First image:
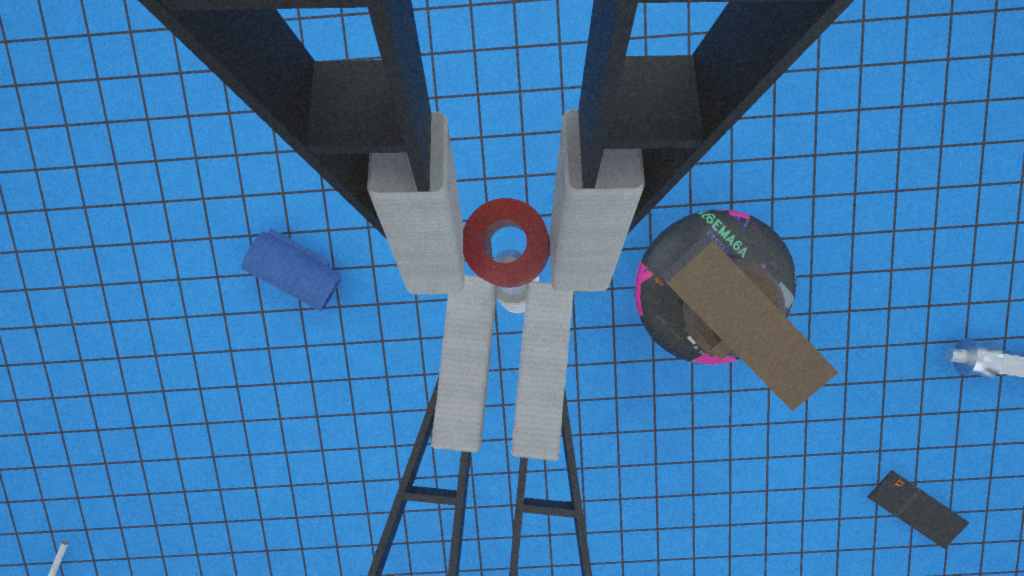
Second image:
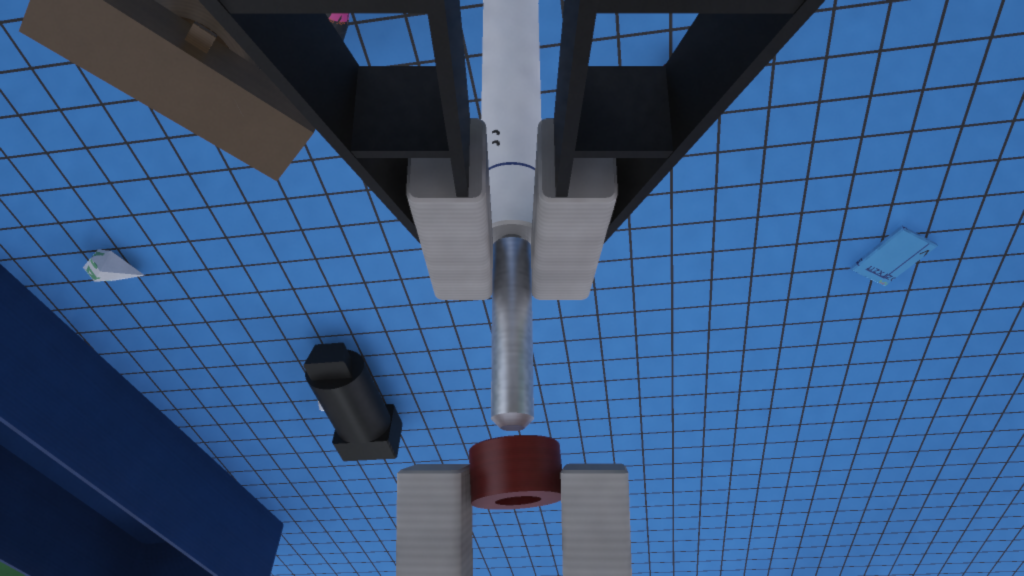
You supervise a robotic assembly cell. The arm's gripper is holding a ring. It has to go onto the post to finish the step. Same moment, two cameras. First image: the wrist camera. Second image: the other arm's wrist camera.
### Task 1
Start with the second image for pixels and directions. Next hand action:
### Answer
Tilt the ring's back end 4° to the left, pivoting on its leading end. Shift the ring 4 mm toward the viewer. Then push it straight on.
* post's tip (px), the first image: [509, 266]
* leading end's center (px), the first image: [509, 247]
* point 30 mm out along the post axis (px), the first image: [504, 250]
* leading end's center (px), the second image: [514, 446]
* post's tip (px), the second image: [512, 428]
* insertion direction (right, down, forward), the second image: [0.00, -0.90, 0.44]
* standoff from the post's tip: 2 mm
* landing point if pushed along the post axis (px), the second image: [514, 433]
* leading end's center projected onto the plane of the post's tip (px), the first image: [509, 248]
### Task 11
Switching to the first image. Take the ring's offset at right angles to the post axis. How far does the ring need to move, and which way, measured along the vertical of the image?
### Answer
4 mm toward the bottom
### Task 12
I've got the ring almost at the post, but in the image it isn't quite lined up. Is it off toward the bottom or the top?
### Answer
top
